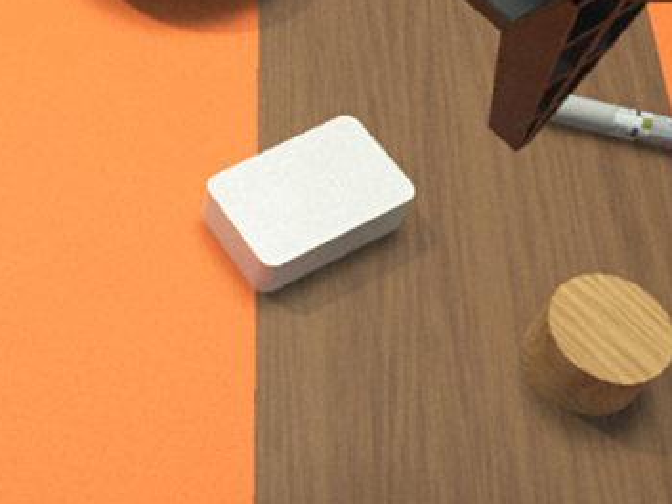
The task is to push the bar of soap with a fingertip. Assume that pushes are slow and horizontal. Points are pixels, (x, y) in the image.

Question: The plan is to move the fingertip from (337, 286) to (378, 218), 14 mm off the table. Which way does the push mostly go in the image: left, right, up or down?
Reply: up

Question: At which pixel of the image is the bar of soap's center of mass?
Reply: (306, 202)

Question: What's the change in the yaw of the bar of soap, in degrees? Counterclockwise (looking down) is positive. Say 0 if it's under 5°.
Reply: 12
